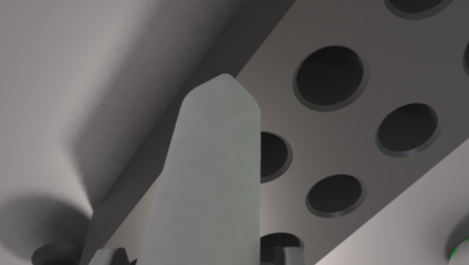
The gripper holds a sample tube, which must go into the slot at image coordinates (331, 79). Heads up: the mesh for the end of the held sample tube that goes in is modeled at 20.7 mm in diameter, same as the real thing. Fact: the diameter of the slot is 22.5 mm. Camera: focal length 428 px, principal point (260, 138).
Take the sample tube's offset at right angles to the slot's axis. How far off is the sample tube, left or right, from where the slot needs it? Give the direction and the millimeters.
31.2 mm left
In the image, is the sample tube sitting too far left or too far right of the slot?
Left
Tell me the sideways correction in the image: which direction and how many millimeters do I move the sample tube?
Right, 31.2 mm
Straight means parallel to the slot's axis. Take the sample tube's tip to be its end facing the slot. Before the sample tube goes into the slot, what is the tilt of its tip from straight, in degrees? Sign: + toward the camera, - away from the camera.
-4°
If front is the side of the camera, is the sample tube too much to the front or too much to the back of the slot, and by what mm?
Too much to the front, 16.0 mm.
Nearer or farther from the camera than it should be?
nearer
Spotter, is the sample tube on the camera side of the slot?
Yes
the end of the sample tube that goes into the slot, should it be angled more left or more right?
left
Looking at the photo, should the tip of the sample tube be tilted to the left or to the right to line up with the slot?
To the left.
